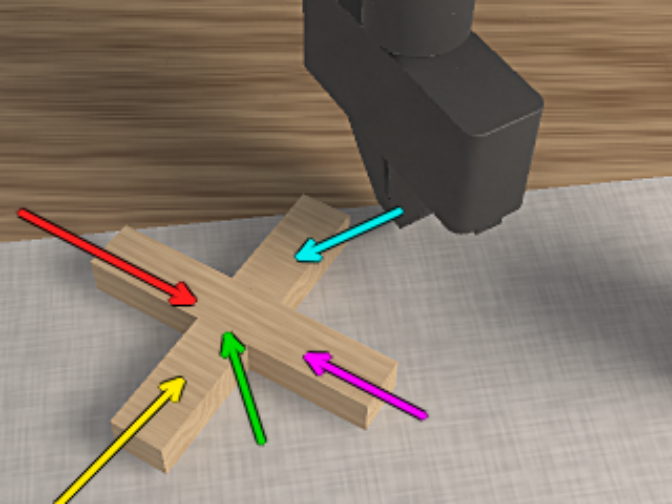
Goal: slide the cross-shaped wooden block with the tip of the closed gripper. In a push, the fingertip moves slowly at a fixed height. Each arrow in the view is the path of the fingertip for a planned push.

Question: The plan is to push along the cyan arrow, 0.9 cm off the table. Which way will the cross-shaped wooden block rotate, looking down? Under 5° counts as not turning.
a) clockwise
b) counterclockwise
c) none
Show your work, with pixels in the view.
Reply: The push goes from (399, 211) to (299, 256).
In the view, it goes mostly left.
The center of mass is at (240, 323).
The push's line passes above the center of mass.
Pushing left, above the center of mass, turns it counterclockwise.
Answer: b
